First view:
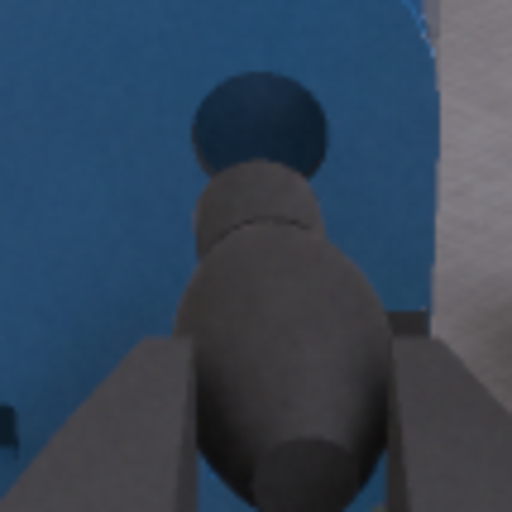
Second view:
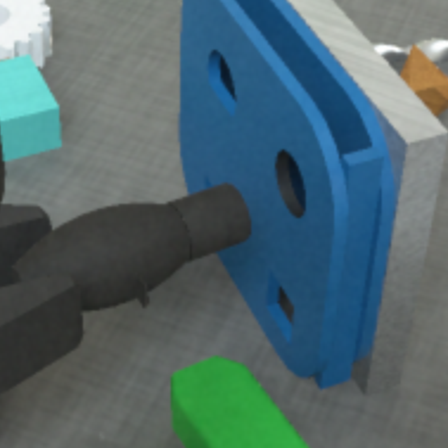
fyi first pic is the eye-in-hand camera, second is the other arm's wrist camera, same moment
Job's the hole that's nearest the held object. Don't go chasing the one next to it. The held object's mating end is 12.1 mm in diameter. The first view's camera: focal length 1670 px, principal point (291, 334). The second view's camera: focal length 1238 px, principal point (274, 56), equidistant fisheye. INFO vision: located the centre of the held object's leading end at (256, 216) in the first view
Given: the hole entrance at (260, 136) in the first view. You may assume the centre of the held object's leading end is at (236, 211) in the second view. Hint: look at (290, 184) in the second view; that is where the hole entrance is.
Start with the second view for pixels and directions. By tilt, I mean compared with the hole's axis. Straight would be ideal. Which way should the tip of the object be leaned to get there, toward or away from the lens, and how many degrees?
Toward the lens, 4°

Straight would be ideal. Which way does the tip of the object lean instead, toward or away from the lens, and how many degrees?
Away from the lens, 4°

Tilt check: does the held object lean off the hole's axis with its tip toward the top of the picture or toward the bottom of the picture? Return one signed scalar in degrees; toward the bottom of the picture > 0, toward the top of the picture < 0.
-4

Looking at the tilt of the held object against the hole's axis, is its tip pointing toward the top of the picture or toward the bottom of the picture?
up

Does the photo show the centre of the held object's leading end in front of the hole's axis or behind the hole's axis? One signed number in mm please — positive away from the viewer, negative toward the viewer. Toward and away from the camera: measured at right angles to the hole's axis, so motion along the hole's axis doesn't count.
+3

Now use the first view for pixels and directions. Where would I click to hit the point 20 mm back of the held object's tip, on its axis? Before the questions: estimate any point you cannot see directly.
(275, 316)

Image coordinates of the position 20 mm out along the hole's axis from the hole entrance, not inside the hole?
(256, 220)

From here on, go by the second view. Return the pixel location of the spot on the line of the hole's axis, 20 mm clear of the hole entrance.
(195, 209)

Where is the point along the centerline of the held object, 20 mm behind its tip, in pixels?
(143, 244)

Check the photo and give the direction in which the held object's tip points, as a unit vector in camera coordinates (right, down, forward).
[0.86, -0.26, 0.44]

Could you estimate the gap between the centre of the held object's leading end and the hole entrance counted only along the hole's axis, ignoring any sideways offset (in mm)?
11

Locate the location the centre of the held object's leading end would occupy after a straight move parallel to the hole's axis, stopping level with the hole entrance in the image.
(288, 197)

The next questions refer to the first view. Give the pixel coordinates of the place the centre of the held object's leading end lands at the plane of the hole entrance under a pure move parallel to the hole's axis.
(258, 170)
